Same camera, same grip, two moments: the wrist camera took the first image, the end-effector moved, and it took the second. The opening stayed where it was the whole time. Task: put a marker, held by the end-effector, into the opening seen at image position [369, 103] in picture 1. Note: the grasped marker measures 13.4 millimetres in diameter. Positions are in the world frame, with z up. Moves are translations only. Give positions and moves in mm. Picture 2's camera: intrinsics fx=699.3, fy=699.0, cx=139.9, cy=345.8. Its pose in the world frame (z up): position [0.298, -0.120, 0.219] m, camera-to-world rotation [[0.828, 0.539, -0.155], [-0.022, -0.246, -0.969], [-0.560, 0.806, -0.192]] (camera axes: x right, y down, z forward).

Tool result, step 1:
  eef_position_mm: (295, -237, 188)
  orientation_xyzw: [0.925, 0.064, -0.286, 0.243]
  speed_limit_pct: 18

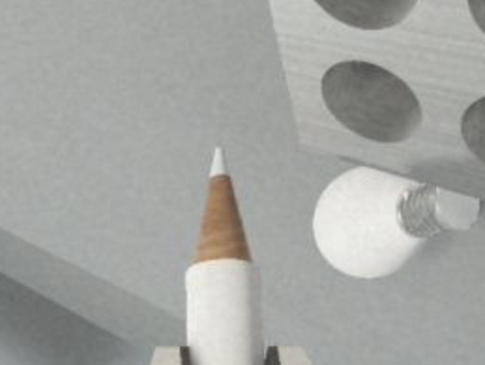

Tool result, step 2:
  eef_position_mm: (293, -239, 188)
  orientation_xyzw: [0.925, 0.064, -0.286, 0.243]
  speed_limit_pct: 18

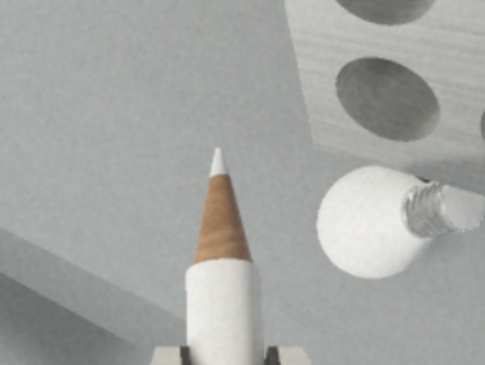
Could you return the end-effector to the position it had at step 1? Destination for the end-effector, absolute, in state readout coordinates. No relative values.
(295, -237, 188)
